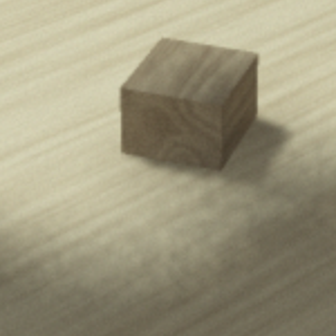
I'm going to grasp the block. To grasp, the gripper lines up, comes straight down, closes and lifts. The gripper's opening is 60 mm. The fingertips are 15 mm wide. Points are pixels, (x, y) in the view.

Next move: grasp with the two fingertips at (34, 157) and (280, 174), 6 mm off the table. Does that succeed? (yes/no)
no
